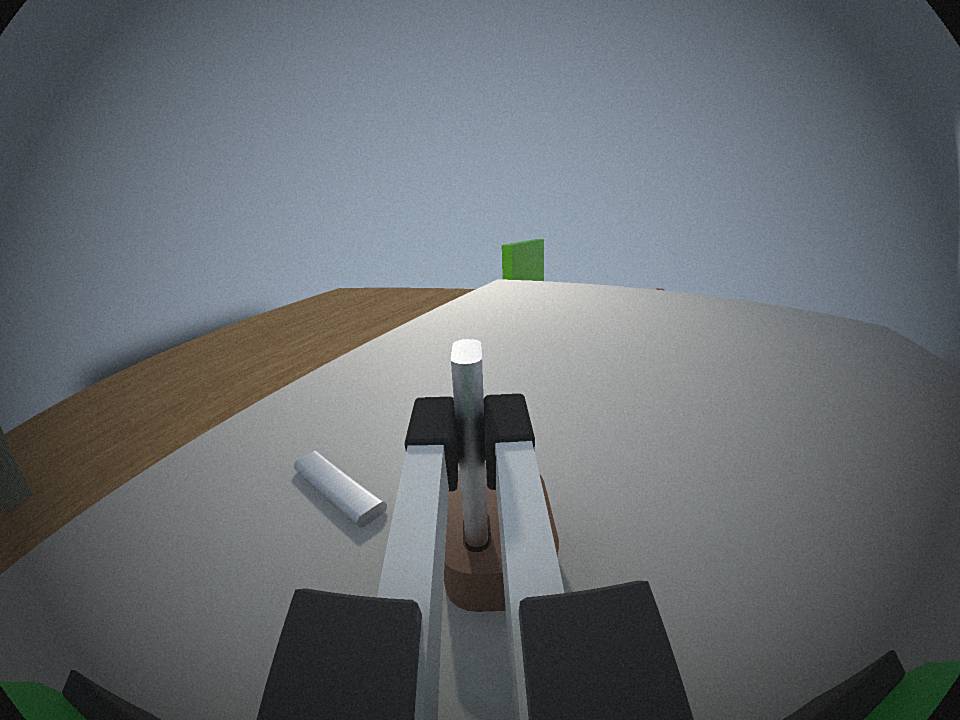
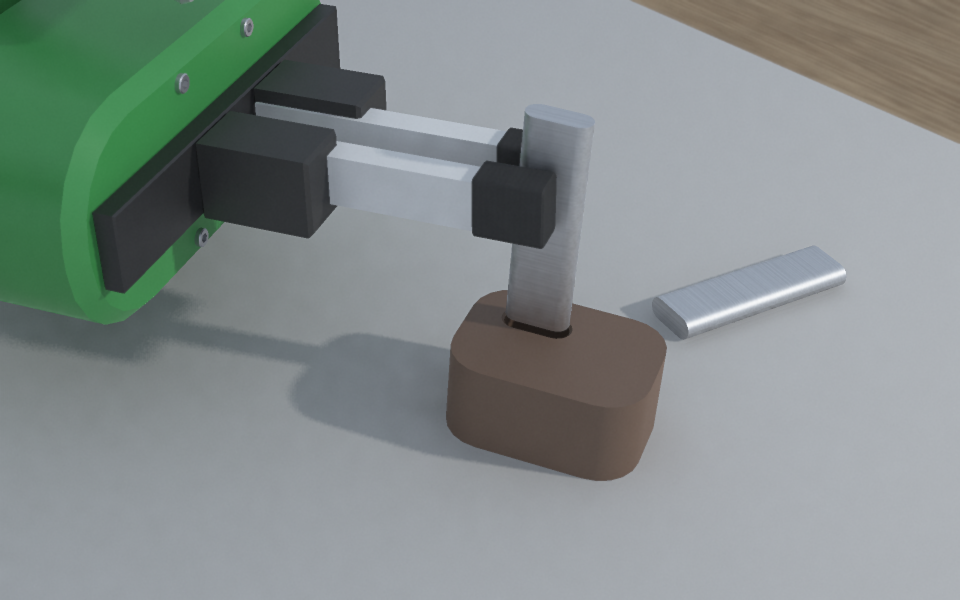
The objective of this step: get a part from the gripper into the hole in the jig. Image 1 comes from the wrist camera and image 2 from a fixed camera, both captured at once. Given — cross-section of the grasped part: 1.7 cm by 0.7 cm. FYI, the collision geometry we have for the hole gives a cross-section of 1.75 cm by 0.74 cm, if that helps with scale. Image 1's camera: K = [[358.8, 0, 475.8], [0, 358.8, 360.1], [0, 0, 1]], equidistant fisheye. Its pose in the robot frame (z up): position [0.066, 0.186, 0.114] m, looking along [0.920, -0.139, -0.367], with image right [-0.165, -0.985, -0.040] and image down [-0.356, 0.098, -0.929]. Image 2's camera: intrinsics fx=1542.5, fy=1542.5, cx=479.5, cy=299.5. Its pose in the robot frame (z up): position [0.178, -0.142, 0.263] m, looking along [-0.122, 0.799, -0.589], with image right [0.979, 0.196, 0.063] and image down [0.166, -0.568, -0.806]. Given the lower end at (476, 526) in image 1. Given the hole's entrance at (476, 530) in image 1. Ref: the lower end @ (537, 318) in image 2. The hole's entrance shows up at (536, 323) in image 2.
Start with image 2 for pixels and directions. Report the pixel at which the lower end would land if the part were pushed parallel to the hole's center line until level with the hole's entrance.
(536, 323)
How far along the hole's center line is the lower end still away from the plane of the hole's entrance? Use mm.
1.6 mm
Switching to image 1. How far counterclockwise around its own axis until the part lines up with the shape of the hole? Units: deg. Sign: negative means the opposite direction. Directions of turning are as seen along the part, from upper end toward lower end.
0
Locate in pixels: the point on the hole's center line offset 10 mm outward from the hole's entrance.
(475, 509)
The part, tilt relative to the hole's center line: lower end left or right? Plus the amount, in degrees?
0°
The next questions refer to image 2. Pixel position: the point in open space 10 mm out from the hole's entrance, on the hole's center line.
(540, 291)
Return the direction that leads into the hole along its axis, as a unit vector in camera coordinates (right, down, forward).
[-0.06, 0.81, 0.59]
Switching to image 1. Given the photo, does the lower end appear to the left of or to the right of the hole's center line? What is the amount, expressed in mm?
0.0 mm
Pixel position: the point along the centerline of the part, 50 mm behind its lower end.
(468, 387)
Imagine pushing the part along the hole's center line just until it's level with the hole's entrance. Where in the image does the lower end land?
(476, 530)
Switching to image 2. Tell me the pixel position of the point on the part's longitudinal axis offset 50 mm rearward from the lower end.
(555, 151)
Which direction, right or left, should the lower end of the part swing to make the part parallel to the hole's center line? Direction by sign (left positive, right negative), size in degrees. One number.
0
